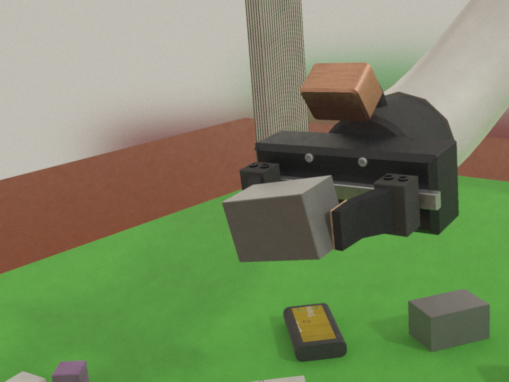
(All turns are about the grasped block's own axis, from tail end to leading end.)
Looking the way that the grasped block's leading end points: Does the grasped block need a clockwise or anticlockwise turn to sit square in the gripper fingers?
anticlockwise

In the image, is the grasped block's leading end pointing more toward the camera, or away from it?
toward

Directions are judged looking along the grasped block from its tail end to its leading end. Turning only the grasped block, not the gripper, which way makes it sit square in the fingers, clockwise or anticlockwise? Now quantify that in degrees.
anticlockwise, 11°

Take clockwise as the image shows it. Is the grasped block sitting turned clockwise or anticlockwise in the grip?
anticlockwise

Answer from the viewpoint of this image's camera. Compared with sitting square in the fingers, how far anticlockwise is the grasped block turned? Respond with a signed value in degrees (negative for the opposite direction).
+11
